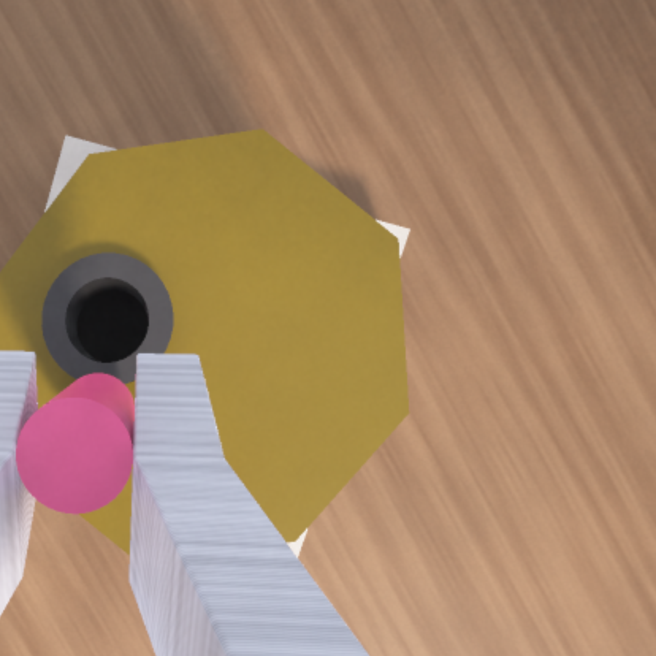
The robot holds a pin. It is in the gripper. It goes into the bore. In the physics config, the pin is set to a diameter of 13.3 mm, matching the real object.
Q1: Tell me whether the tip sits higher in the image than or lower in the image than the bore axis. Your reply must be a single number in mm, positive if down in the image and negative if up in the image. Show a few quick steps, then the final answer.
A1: Tip at (97, 410), bore at (106, 320)
Gap along the axis ≈ 7.5 mm
Pushed straight in, it lands at (100, 408)
Its miss has a component of 87.6 px down in the image
Scale that way ≈ 5.39 px/mm
Offset = 87.6 / 5.39 = 16.3 mm
So: 16.3
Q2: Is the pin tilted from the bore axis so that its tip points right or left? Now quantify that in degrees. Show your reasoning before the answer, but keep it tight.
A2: Tip at (97, 410)
50 mm back along its center line: (80, 443)
If it were straight, that would be at (75, 430)
The difference has a component of 4.8 px right
At about 7.97 px/mm, that's 4.8 / 7.97 = 0.6 mm
Its upper end leans asin(0.6 / 50) = 1° that way, so its tip points left
So: 1 degree left
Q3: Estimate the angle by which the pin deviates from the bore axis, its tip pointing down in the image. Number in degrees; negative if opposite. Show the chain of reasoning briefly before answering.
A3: Tip at (97, 410)
50 mm back along its center line: (80, 443)
If it were straight, that would be at (75, 430)
The difference has a component of 13.5 px down in the image
At about 7.98 px/mm, that's 13.5 / 7.98 = 1.7 mm
Its upper end leans asin(1.7 / 50) = 2° that way, so its tip points up in the image
So: -2
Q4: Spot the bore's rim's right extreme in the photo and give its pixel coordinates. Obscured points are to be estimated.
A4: (149, 320)
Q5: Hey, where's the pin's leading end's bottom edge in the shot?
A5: (97, 446)
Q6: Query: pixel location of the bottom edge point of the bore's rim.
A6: (106, 362)
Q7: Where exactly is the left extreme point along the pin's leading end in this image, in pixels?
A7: (61, 409)
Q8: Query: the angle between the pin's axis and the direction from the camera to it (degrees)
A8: 5
